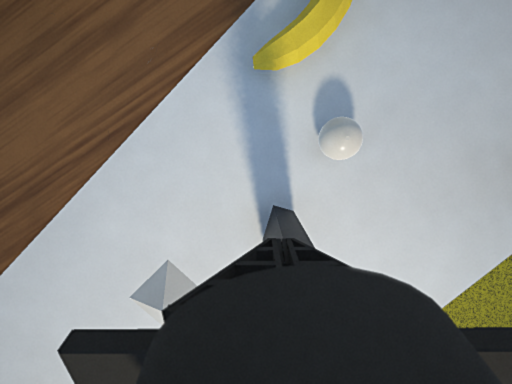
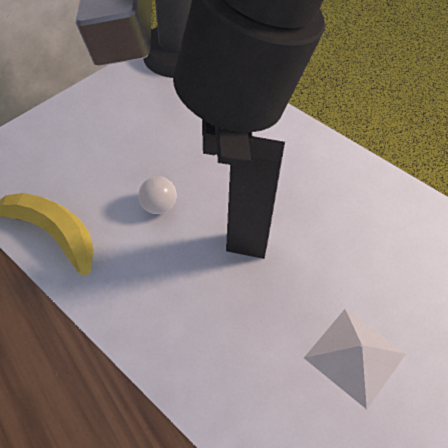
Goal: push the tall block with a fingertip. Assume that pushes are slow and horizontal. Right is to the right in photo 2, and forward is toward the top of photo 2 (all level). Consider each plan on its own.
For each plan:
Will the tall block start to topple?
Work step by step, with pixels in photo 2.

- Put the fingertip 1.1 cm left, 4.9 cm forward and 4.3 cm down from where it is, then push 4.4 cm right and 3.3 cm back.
Center of mass: (252, 203)
Path: (195, 142) to (250, 174)
The push is 9.6 cm up, and the edge of the base is 1.8 cm past the center of mass.
Tipping takes table friction over about 0.2, and most tables have more.
Answer: Yes

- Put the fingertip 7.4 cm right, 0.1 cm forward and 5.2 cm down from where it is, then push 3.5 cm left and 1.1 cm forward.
Center of mass: (252, 203)
Path: (304, 197) to (258, 185)
The push is 8.8 cm up, and the edge of the base is 1.8 cm past the center of mass.
Tipping takes table friction over about 0.2, and most tables have more.
Answer: Yes
